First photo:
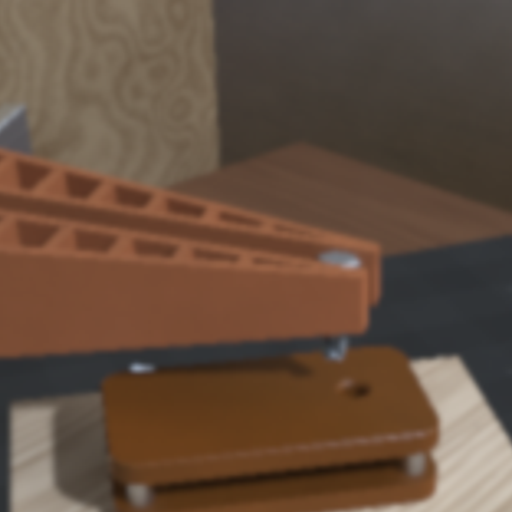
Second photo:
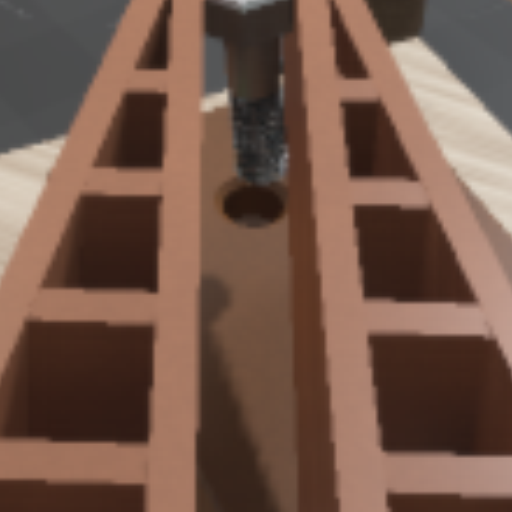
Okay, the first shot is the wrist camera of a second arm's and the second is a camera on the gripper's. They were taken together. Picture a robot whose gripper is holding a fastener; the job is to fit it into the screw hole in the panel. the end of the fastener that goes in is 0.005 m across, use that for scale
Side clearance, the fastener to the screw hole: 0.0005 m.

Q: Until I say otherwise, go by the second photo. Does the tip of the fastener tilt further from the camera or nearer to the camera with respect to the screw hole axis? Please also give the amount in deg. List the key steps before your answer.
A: If it were straight, the fastener would be seen about 49° from end-on
It's seen about 51° from end-on
Its top leans 51 - 49 = 2° further from the camera, so its tip points nearer to the camera
=> nearer, 2°
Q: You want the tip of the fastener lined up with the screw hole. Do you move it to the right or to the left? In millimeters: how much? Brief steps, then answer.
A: Tip at (261, 169), screw hole at (253, 200)
Gap along the axis ≈ 7.6 mm
Pushed straight in, it lands at (259, 231)
Its miss has a component of 7.8 px to the right
Scale that way ≈ 10.49 px/mm
Offset = 7.8 / 10.49 = 0.7 mm
=> left, 0.7 mm
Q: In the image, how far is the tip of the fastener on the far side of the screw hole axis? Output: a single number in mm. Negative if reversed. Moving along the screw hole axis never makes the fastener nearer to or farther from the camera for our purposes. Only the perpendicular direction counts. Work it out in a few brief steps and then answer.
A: The second photo: tip at (261, 169), screw hole at (253, 200)
The first photo: tip at (333, 355), screw hole at (353, 388)
Let g be the gap along the axis, d the offset away from the second photo's camera, and s the offset to the right in the second photo
s ≈ 0.7 mm
In the second photo it looks 2.8 mm out along the axis: 0.74 g + 0.67 d = 2.8
In the first photo it looks -4.4 mm across the axis (right is positive): 0.97 d - 0.24 s = -4.4
Solving: g = 7.7 mm, d = -4.4 mm
=> -4.4
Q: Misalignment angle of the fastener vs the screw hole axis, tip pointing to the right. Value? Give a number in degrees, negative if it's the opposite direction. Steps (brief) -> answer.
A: Tip at (261, 169)
10 mm back along its center line: (254, 80)
If it were straight, that would be at (264, 82)
The difference has a component of 10.3 px to the left
At about 11.23 px/mm, that's 10.3 / 11.23 = 0.9 mm
Its top leans asin(0.9 / 10) = 5° that way, so its tip points to the right
=> 5
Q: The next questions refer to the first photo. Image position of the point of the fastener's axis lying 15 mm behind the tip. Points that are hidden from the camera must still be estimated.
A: (337, 286)
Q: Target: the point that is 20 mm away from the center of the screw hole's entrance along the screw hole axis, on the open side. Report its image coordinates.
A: (355, 301)
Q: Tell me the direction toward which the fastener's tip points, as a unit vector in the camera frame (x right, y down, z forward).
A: [-0.05, 0.88, 0.48]
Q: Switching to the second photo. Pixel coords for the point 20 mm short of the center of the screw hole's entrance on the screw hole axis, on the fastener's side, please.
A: (258, 31)
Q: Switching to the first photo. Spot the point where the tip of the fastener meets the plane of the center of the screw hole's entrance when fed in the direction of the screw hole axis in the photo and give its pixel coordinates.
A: (333, 387)
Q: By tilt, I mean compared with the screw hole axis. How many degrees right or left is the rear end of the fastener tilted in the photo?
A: 3° right.
